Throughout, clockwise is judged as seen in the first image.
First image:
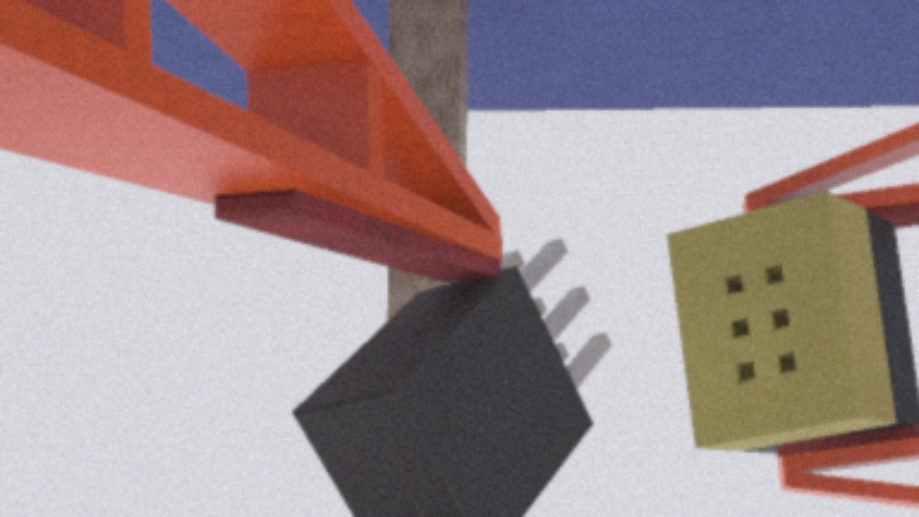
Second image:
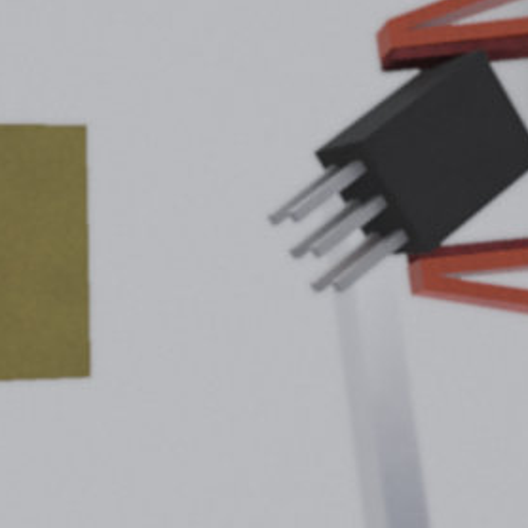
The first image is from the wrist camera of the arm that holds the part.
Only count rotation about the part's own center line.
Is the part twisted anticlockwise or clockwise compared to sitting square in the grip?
anticlockwise
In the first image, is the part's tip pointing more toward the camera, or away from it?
away
